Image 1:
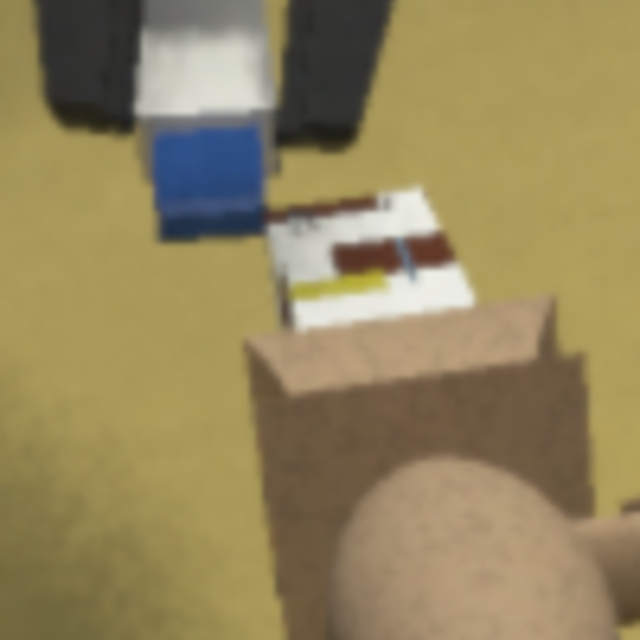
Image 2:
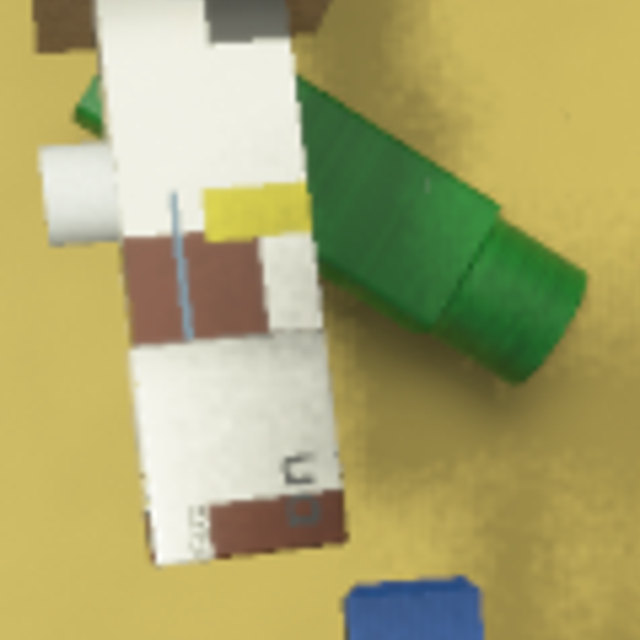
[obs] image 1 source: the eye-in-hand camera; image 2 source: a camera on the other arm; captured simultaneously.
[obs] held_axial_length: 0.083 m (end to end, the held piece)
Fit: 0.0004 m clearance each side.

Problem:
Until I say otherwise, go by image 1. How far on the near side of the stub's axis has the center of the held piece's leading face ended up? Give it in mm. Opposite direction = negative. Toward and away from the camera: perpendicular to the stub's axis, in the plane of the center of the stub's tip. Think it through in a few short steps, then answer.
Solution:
Image 1: leading end at x=347, y=242, stub at x=212, y=224
Image 2: leading end at x=247, y=555, stub at x=409, y=580
Let g be the gap along the axis, d the offset away from image 1's camera, and s the offset to the right in image 1
s ≈ 12.0 mm
In image 1 it looks 2.2 mm out along the axis: 0.39 g + 0.92 d - 0.07 s = 2.2
In image 2 it looks 2.8 mm out along the axis: 1.0 g = 2.8
Solving: g = 2.8 mm, d = 2.1 mm
Final answer: -2.1
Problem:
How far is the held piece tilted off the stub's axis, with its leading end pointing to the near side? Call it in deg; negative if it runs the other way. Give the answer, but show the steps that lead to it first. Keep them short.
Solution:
Leading end at x=347, y=242
50 mm back along its center line: x=428, y=497
If it were straight, that would be at x=396, y=520
The difference has a component of 18.4 px to the near side
At about 12.06 px/mm, that's 18.4 / 12.06 = 1.5 mm
Its tail end leans asin(1.5 / 50) = 2° that way, so its leading end points to the far side
Final answer: -2
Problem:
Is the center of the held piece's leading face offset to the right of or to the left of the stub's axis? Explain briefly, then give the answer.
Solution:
Leading end at x=347, y=242, stub at x=212, y=224
Gap along the axis ≈ 2.8 mm
Pushed straight on, it lands at x=345, y=230
Its miss has a component of 131.6 px right
Scale that way ≈ 10.93 px/mm
Offset = 131.6 / 10.93 = 12.0 mm
Final answer: Right
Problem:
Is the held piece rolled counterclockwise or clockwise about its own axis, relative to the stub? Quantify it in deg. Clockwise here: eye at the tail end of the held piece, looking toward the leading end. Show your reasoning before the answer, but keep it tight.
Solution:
Across its leading end, its midline runs from x=266, y=253 to x=427, y=232
Matched to the stub, that would run from x=266, y=249 to x=427, y=236
So it's rolled about 3° counterclockwise
Final answer: Counterclockwise, 3°
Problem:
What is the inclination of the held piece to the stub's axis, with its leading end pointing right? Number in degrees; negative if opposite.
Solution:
-3
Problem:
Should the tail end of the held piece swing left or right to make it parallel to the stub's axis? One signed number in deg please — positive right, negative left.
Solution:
-3
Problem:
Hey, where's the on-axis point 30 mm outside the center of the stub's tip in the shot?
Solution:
x=219, y=371
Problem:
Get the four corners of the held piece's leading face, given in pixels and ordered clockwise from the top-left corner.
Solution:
x=261, y=208, x=423, y=187, x=431, y=276, x=272, y=297
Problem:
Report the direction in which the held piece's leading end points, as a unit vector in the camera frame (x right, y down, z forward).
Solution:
[-0.18, -0.39, 0.91]
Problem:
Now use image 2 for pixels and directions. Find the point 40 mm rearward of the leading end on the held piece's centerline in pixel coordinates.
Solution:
x=188, y=37
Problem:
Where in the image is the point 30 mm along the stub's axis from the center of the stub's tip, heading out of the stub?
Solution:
x=381, y=192
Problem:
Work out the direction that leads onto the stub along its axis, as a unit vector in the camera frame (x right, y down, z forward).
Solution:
[0.07, 1.00, -0.06]
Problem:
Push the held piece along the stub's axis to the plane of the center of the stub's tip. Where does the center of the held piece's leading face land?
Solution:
x=250, y=591
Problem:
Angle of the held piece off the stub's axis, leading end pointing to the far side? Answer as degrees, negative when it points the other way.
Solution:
2
